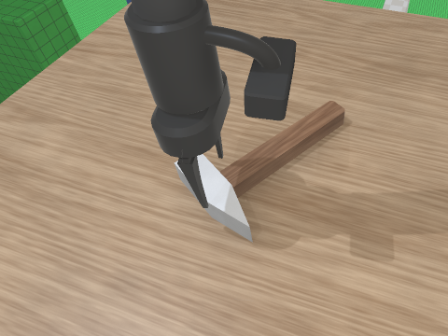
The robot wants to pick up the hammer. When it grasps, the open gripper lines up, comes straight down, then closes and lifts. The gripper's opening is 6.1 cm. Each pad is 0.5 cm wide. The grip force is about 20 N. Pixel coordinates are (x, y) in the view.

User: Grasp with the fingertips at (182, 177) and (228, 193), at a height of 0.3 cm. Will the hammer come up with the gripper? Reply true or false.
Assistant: false
